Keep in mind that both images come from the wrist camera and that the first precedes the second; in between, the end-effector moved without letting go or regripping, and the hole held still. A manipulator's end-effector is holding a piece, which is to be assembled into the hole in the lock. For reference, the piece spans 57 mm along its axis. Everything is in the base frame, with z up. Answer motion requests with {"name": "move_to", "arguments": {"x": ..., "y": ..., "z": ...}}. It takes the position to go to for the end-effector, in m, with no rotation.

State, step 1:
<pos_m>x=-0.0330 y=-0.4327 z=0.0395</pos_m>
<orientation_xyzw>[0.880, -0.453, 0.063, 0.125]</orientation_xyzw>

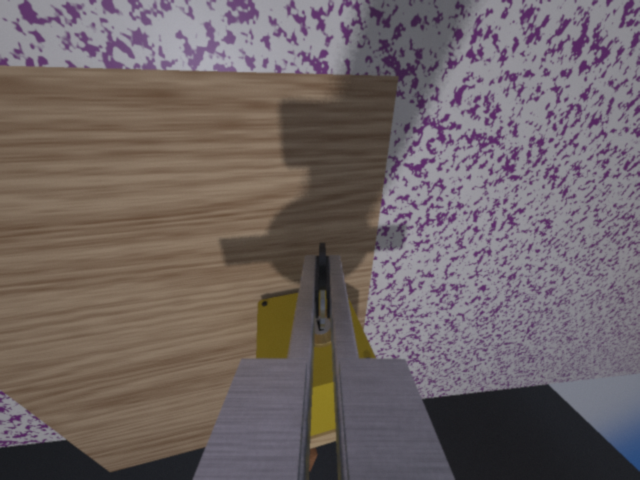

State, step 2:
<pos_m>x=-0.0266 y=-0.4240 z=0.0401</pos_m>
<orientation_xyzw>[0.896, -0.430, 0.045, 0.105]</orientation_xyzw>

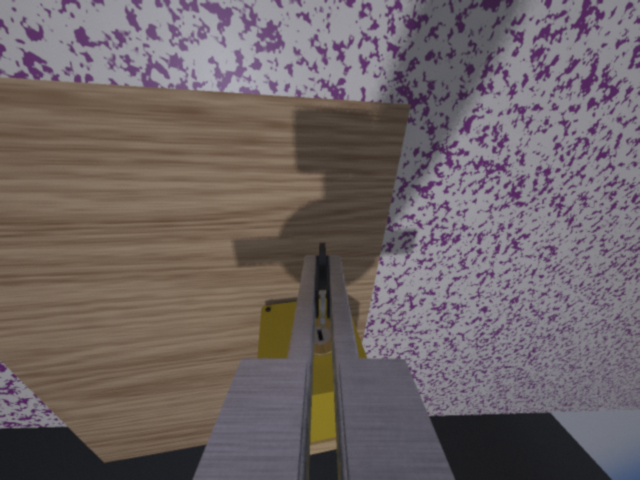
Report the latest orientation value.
[0.896, -0.430, 0.045, 0.105]
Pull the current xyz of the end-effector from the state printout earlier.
x=-0.0266 y=-0.4240 z=0.0401
